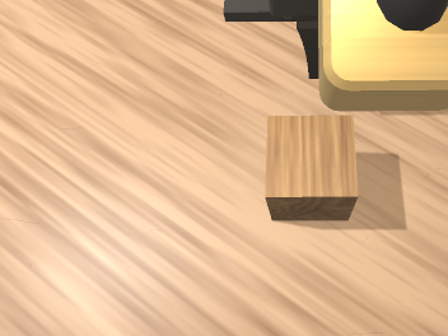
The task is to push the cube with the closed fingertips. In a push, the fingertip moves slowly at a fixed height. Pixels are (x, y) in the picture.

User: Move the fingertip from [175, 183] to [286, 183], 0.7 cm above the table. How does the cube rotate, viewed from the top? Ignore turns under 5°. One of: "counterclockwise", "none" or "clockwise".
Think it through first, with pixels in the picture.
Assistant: In the picture, it goes mostly right.
The center of mass is at [310, 171]. Projected to the push's height, it's at [309, 180].
The push's line passes through the center of mass.
Pushing right, through the center of mass, slides it with almost no turn.
Answer: none
